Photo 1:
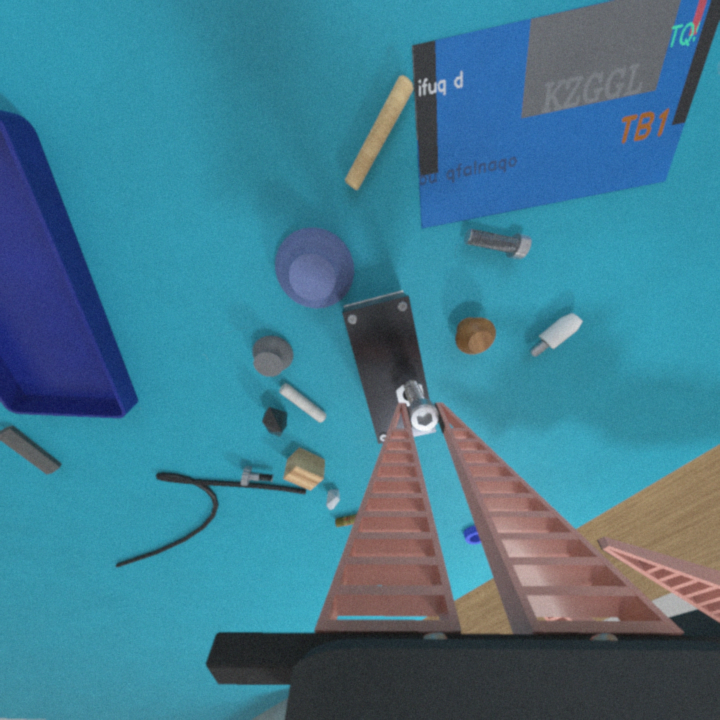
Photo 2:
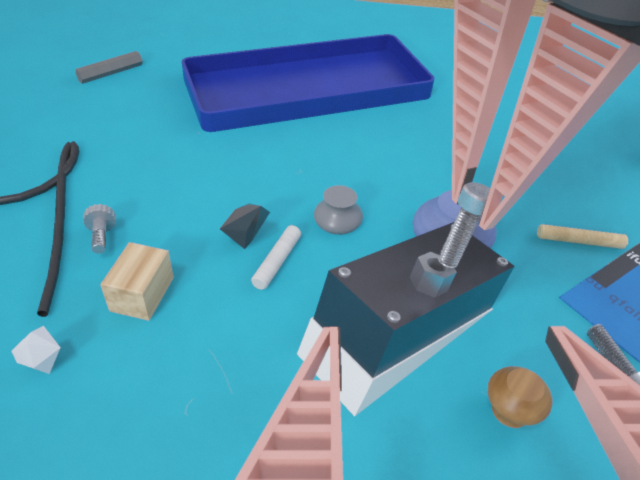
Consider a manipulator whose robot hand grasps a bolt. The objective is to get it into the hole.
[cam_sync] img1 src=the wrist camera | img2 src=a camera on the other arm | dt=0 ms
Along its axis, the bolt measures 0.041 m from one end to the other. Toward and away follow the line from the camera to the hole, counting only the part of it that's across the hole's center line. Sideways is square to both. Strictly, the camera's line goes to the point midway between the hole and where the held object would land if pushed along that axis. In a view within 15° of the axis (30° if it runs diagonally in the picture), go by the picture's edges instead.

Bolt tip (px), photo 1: (411, 386)
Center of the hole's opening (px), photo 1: (410, 394)
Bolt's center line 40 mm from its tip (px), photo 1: (424, 417)
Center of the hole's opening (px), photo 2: (437, 264)
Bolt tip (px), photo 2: (447, 261)
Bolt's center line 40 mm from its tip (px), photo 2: (479, 193)
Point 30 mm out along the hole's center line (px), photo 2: (460, 214)
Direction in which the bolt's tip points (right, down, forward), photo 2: [-0.23, 0.79, 0.57]
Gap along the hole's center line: 0.10 cm
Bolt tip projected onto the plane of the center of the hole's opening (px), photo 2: (446, 263)
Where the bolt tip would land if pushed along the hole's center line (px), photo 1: (411, 386)
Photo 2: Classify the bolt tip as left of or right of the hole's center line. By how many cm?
Right, 0.39 cm
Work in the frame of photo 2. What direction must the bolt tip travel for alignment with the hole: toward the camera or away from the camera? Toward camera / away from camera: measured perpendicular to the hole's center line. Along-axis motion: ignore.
Toward
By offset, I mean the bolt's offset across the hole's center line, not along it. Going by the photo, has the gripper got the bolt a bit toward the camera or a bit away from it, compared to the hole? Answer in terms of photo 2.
A bit away from the camera, 4.5 mm.
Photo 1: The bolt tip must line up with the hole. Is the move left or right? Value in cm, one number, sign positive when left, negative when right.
0.25
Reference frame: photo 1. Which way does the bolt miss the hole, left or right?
right
